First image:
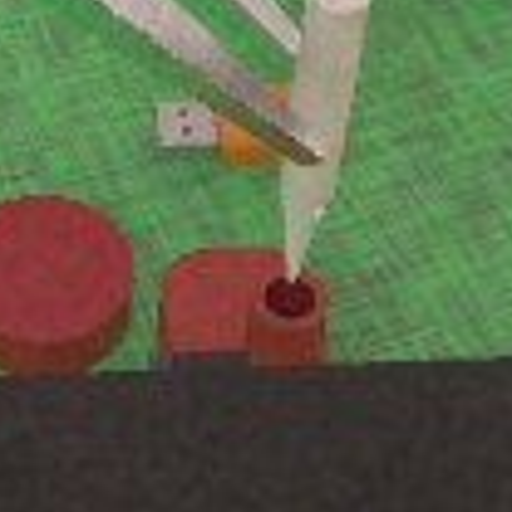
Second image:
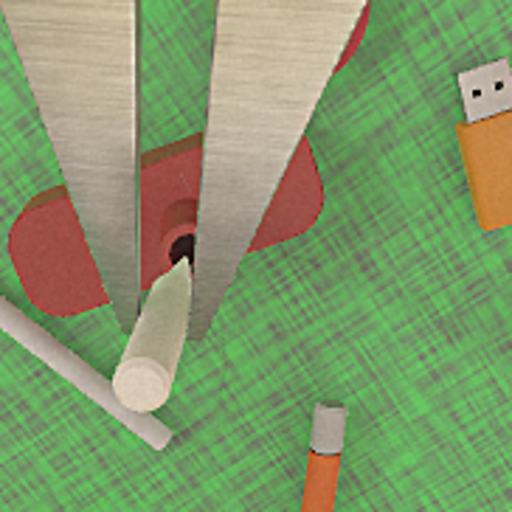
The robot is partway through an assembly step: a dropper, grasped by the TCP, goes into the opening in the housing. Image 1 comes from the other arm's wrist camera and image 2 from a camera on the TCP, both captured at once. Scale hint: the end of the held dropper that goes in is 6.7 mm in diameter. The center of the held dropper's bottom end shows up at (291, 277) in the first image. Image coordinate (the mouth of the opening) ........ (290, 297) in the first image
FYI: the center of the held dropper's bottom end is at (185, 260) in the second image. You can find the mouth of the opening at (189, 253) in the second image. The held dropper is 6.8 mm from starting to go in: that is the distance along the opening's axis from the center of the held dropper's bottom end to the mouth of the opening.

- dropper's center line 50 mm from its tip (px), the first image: (322, 92)
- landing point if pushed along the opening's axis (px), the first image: (287, 301)
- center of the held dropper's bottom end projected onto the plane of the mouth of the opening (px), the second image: (184, 252)
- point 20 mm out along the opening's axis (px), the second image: (191, 278)
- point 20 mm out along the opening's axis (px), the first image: (303, 222)

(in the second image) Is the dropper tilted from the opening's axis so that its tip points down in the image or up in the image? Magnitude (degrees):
0°

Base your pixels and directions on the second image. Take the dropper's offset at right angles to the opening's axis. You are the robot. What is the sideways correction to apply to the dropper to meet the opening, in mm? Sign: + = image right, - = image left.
+1 mm

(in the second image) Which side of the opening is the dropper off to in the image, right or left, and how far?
Left, 1 mm
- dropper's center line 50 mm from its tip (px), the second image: (159, 335)

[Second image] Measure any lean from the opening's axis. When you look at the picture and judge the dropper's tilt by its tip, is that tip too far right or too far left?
The tip is too far right.

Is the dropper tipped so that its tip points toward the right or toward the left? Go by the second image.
Its tip points toward the right.
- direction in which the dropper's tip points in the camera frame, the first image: [0.01, 0.62, 0.78]

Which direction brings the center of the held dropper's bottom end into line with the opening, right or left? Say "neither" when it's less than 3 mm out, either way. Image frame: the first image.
neither
